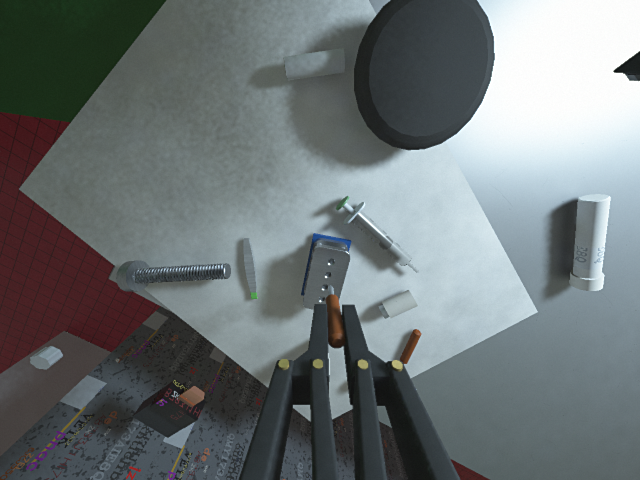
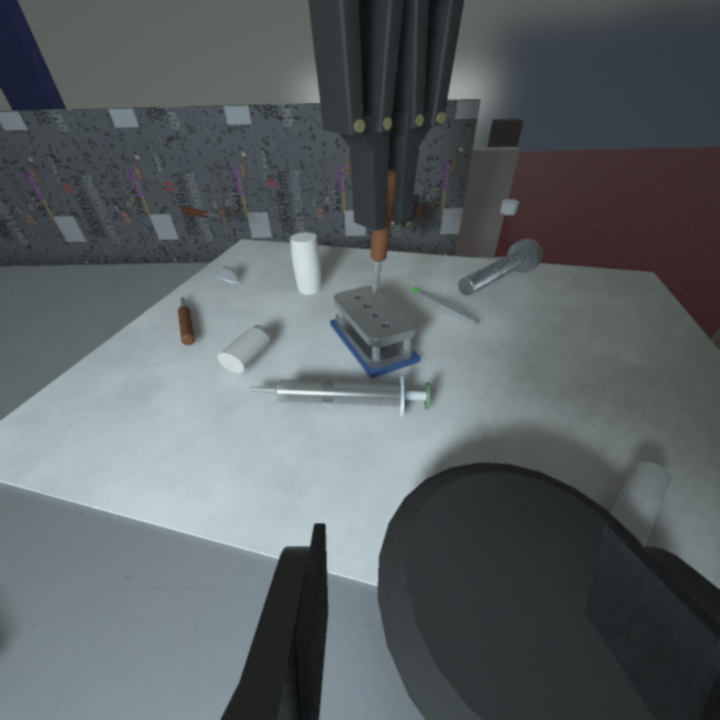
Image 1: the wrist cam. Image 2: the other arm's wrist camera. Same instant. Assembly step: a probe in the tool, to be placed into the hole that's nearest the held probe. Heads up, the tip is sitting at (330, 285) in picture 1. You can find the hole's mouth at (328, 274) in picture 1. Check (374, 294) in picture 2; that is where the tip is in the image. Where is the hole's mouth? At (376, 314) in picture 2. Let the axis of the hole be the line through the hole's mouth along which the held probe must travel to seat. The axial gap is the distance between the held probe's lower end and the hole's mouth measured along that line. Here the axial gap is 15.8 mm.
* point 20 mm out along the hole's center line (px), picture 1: (329, 286)
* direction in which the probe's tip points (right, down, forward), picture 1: [0.00, -0.22, 0.98]
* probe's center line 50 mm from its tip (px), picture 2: (382, 219)
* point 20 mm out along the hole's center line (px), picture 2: (376, 288)
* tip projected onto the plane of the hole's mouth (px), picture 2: (373, 314)
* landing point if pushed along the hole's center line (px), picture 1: (329, 276)
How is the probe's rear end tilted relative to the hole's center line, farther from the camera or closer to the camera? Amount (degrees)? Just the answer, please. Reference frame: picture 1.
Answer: closer, 8°
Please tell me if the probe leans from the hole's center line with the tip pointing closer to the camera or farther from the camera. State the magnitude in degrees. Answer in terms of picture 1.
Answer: farther, 8°
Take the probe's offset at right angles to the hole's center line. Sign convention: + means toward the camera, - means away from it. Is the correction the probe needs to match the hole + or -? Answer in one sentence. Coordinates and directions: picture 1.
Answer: The correction is +.
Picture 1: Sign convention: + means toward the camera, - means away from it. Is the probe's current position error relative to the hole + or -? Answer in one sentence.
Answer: The error is -.
